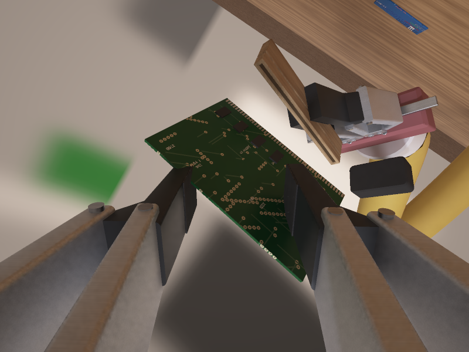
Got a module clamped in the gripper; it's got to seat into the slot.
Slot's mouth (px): [302, 120]
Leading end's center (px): [283, 145]
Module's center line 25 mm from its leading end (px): [264, 163]
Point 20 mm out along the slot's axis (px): [296, 142]
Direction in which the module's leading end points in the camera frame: [0.54, -0.48, 0.69]
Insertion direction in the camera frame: [0.30, -0.80, 0.52]
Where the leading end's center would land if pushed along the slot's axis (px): [291, 116]
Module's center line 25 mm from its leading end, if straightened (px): [274, 177]

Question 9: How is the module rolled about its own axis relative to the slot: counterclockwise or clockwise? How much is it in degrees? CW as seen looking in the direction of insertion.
30° counterclockwise

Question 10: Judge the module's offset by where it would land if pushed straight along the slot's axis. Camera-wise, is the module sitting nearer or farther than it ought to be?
nearer

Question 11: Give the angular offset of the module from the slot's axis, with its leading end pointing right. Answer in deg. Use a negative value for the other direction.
16

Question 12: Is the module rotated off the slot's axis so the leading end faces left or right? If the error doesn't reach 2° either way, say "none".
Right

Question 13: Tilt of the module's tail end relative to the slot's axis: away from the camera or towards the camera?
Towards

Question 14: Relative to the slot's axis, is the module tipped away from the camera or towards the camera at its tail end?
Towards

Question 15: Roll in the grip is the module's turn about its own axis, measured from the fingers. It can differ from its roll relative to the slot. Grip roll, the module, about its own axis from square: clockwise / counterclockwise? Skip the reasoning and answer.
Clockwise
